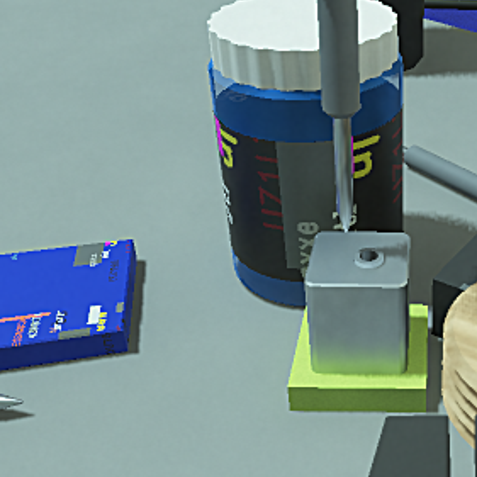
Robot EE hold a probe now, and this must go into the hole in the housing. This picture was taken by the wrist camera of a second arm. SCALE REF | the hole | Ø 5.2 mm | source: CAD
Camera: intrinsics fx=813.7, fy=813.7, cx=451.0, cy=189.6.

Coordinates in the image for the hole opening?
(368, 255)
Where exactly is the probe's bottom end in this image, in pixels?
(346, 231)
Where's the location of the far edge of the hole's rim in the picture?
(368, 250)
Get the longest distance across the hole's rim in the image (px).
19
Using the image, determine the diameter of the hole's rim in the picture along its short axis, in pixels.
11
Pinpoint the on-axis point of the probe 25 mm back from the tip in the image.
(342, 148)
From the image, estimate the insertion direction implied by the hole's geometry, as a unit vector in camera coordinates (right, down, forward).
[-0.03, 0.87, 0.50]
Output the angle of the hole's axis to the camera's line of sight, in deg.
55
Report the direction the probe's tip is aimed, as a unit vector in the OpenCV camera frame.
[-0.03, 0.89, 0.45]
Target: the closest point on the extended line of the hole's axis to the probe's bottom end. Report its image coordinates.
(368, 238)
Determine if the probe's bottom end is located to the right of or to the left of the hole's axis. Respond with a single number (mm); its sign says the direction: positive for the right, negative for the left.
-6.0
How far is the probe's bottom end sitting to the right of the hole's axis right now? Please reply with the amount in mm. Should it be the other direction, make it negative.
-6.0
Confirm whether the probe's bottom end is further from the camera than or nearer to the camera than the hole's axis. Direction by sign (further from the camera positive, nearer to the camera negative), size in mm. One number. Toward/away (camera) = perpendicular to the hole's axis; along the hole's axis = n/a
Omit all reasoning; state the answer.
4.1
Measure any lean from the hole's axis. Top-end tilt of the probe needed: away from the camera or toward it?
The top end needs tilting 3° toward the camera.
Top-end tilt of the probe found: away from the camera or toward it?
The top end is tilted 3° away from the camera.
